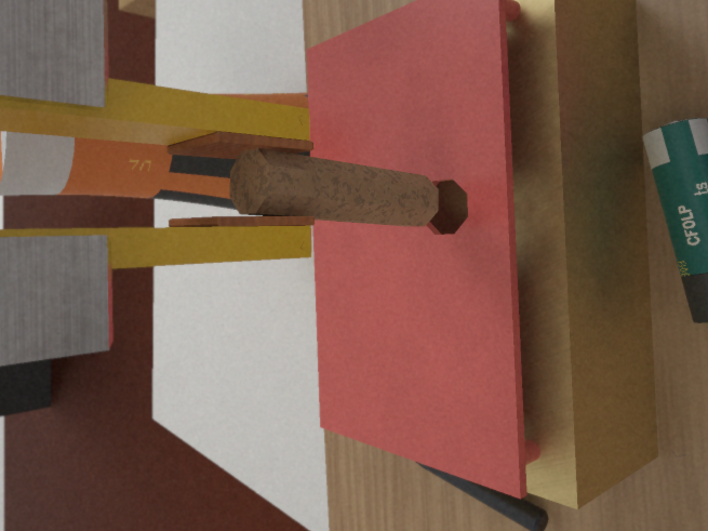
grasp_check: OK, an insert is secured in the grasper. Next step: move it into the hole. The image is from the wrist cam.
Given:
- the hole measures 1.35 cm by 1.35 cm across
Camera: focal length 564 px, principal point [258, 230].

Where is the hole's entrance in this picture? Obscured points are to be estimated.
[443, 207]
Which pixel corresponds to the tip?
[416, 201]
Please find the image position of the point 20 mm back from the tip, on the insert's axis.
[358, 194]
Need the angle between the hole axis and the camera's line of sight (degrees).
35.5 degrees
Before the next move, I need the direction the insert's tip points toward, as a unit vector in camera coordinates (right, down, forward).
[0.79, 0.04, 0.61]
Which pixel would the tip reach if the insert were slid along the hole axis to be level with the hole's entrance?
[445, 202]
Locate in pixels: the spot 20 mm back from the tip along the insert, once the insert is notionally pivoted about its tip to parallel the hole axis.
[356, 199]
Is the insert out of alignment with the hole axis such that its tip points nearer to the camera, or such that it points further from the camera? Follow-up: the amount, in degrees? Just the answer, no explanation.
Further, 1.1 degrees
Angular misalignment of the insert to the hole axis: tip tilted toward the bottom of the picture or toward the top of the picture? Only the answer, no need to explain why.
Down
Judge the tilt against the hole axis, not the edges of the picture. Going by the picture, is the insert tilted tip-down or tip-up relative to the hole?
tip-down
